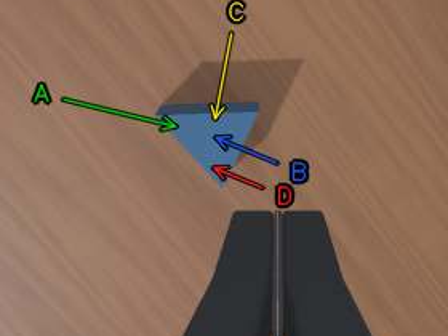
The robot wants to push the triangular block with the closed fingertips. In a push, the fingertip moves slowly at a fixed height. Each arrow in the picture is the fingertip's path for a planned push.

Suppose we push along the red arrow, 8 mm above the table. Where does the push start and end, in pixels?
From [262, 188] to [214, 168]

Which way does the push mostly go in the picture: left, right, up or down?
left

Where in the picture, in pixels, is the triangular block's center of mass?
[213, 133]

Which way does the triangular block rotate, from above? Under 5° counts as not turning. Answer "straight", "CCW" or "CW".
CW
